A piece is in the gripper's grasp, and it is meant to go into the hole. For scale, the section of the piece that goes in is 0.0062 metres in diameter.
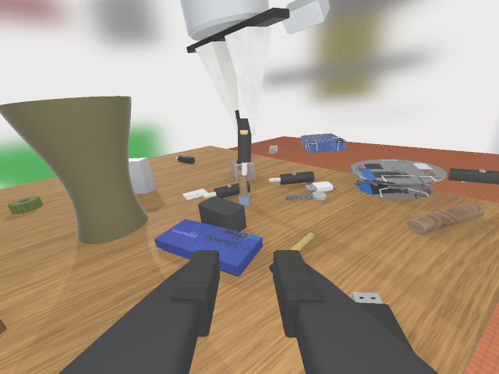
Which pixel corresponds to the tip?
(244,175)
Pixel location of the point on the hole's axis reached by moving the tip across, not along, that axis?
(242,174)
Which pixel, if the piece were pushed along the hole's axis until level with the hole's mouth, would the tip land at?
(244,176)
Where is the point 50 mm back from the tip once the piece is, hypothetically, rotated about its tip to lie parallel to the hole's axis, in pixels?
(240,131)
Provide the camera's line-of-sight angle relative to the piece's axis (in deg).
78 deg
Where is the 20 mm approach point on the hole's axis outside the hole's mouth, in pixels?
(240,159)
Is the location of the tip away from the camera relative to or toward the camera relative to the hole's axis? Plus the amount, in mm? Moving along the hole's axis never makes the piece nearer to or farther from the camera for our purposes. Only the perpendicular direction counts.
Can't tell exactly from this view: somewhere between 8.0 mm toward and 8.0 mm away. A closer look or another angle would help.
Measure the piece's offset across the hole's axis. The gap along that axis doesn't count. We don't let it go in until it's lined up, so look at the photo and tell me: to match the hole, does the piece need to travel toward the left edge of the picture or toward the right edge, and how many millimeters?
Toward the left edge, 2.6 mm
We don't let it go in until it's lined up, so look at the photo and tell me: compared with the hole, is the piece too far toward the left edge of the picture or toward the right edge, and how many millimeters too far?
Toward the right edge, 2.6 mm
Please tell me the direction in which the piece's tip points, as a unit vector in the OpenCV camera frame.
[0.00, 0.96, 0.29]
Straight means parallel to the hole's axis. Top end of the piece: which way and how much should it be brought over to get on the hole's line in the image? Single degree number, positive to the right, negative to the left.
-6°
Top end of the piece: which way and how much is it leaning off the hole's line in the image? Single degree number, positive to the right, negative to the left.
6°
